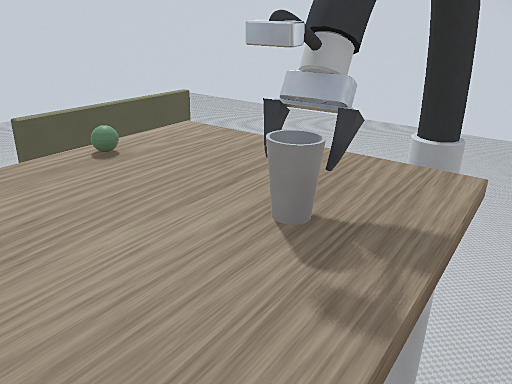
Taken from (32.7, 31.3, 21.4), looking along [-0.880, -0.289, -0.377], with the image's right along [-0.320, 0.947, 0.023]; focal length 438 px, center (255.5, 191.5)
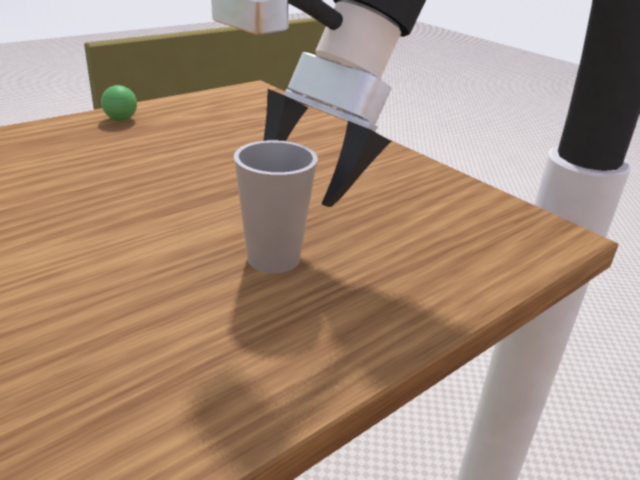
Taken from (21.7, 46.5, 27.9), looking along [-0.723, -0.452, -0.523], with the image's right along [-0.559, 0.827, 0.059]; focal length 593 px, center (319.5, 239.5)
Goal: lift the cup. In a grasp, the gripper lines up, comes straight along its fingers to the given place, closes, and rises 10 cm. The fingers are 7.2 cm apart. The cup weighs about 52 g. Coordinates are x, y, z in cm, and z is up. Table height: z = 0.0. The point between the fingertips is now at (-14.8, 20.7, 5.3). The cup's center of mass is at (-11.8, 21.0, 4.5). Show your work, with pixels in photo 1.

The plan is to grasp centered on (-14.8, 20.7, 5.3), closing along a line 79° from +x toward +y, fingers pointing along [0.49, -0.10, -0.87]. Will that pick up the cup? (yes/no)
Open fingertips: (270, 159) and (326, 170)
Their height above the table: 5.3 cm
Way in: clear.
The fingers overlap it by 0.7 cm from their tips.
They only catch its edge, so the first finger pushes it aside.
Answer: no
